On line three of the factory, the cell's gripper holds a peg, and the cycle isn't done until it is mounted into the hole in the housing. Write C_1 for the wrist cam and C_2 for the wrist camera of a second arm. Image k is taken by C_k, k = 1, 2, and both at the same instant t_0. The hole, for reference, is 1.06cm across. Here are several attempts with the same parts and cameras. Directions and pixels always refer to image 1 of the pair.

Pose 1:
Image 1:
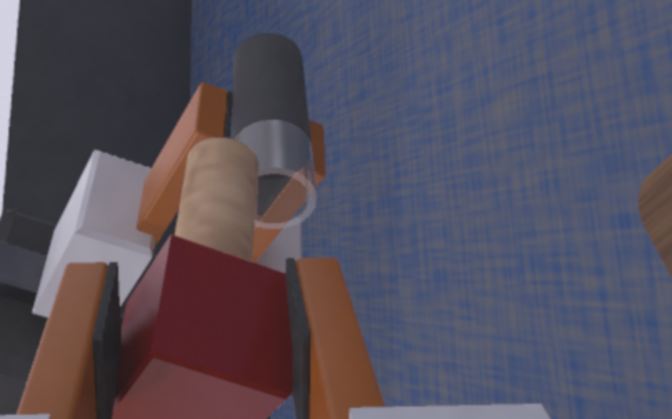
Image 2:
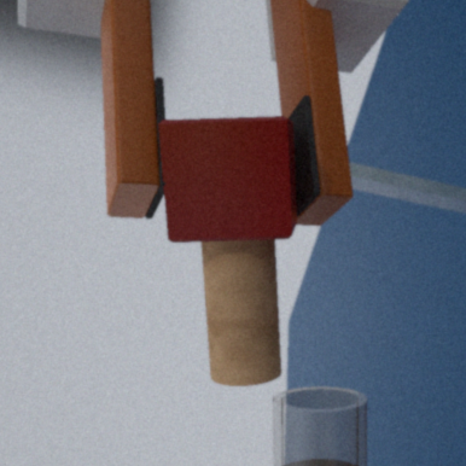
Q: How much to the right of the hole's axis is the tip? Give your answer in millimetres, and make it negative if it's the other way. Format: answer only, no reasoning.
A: -7

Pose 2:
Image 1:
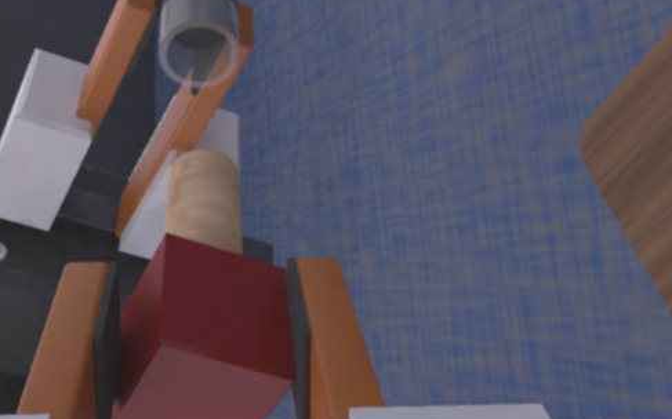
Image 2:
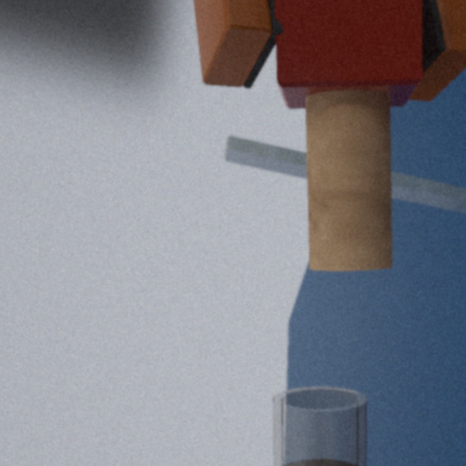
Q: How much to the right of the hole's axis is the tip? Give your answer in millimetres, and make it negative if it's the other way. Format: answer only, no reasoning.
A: 1

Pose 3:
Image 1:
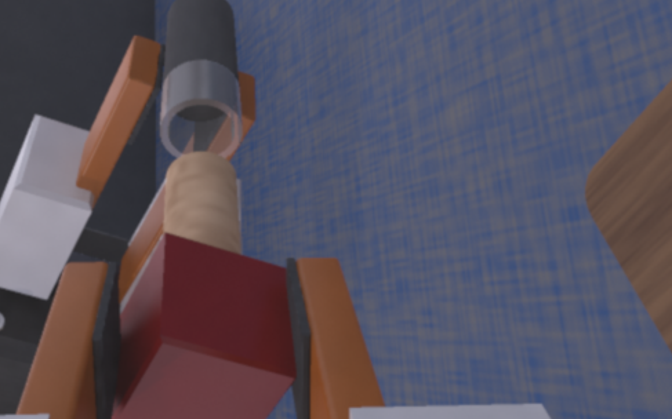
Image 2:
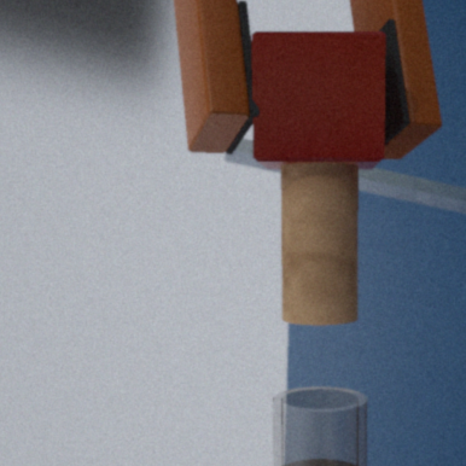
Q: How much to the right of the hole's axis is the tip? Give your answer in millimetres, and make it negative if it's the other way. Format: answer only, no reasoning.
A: 0
